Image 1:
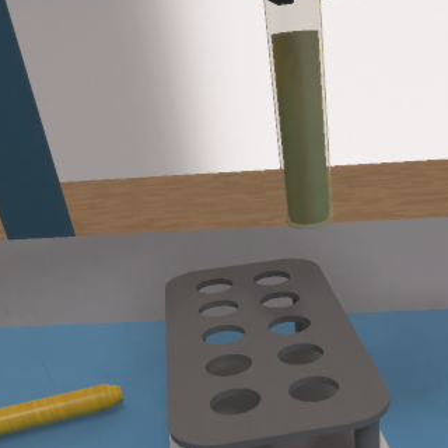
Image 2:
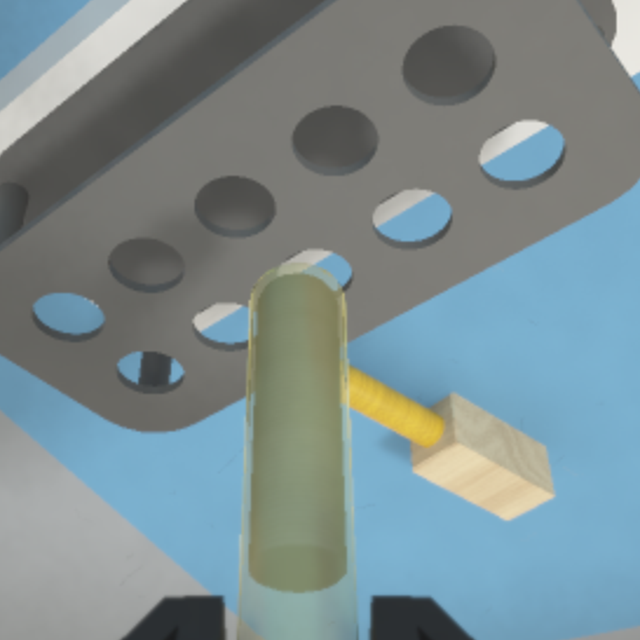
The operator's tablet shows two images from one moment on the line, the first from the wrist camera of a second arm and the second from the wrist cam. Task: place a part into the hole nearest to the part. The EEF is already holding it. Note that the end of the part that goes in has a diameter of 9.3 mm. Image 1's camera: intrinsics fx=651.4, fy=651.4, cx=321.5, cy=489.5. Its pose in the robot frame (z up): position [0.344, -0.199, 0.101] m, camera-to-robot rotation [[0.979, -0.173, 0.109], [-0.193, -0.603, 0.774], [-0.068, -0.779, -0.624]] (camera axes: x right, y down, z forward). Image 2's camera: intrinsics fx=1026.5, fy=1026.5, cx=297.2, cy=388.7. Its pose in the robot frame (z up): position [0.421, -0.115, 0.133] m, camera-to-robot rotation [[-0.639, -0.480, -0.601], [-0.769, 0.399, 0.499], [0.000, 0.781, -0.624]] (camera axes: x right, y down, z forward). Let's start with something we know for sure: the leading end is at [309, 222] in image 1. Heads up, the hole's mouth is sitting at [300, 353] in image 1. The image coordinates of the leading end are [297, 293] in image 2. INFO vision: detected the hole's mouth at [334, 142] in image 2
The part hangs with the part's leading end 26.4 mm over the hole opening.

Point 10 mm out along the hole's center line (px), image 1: [296, 310]
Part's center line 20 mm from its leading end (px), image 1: [300, 105]
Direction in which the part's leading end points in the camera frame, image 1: [0.07, 0.78, 0.62]
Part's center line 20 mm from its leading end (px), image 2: [297, 461]
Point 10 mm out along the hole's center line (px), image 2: [337, 199]
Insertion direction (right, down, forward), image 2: [0.00, -0.78, 0.62]
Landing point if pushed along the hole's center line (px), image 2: [297, 126]
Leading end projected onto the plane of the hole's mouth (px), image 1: [319, 346]
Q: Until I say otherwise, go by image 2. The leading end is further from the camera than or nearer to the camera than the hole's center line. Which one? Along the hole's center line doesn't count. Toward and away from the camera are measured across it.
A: Nearer
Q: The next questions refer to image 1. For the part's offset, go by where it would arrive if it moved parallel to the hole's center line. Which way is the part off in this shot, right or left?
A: It's off to the right.
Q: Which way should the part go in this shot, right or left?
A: It should go left.
